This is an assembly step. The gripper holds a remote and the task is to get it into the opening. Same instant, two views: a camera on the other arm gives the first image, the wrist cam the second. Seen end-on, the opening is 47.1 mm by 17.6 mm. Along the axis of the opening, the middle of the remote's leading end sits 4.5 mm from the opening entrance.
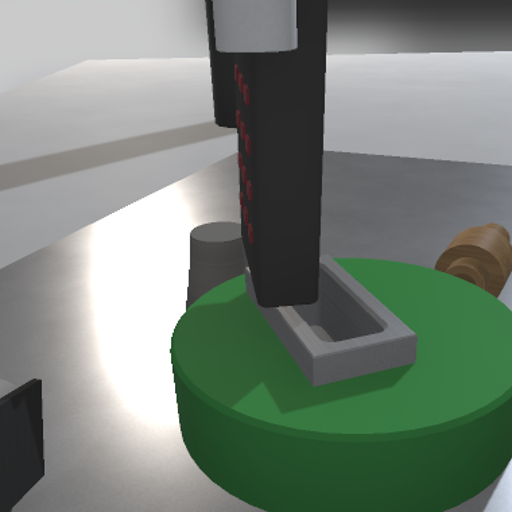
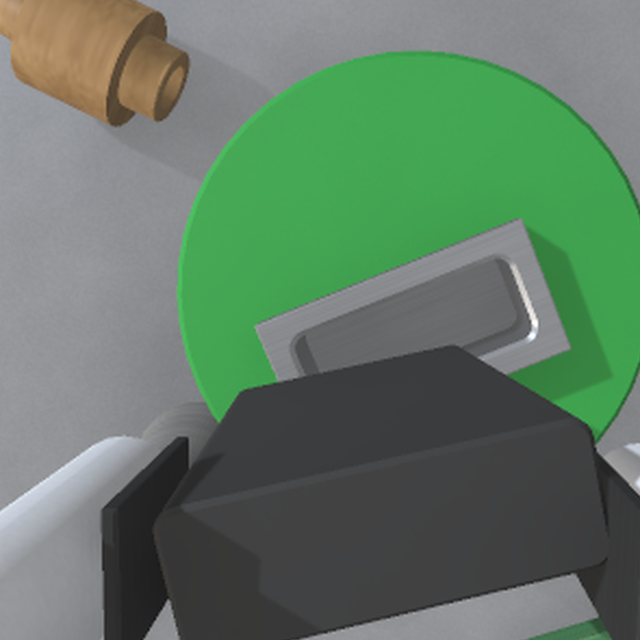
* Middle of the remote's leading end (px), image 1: (276, 267)
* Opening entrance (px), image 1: (321, 297)
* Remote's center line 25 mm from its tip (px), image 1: (276, 187)
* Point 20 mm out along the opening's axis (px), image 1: (321, 231)
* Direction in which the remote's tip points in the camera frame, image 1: [-0.01, 0.85, 0.53]
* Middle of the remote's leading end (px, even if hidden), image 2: (357, 406)
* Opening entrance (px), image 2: (414, 337)
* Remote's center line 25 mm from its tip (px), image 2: (363, 431)
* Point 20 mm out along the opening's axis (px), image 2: (417, 351)
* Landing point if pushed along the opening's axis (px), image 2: (358, 402)
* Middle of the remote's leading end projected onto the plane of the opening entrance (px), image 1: (277, 280)
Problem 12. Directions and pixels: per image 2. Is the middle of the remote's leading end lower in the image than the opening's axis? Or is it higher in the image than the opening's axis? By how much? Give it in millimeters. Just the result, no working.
Lower, 13.3 mm
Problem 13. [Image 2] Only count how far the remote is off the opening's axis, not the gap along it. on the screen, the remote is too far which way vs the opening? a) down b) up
a
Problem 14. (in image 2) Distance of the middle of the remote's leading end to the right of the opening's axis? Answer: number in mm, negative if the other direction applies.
-11.5
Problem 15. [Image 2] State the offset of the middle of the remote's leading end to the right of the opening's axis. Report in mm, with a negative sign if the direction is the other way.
-11.5
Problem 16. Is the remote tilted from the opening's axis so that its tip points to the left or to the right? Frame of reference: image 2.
Left
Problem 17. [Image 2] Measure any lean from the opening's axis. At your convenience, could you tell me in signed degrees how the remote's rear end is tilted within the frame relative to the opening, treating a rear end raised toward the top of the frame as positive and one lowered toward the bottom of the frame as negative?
+2°
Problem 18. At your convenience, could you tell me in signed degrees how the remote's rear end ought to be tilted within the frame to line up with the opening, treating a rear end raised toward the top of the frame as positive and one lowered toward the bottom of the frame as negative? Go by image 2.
-2°
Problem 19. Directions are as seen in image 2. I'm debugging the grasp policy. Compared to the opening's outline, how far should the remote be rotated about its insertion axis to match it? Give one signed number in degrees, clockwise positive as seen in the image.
-10°
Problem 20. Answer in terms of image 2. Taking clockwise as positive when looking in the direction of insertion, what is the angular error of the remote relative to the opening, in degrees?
10°
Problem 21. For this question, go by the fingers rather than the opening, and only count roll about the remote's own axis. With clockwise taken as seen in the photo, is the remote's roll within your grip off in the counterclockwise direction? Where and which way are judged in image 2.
Yes
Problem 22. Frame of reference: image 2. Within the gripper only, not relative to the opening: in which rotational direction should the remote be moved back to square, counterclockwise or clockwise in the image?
Clockwise
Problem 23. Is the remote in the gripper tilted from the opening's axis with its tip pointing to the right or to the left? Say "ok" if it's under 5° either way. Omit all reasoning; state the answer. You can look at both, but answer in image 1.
ok
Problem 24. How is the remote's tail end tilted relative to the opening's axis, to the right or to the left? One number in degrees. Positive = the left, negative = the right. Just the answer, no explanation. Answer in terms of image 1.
-2
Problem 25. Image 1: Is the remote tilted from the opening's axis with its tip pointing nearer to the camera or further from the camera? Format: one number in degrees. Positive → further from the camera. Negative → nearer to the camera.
4
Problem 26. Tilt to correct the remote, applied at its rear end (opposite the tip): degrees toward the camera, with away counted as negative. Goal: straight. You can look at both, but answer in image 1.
-4°
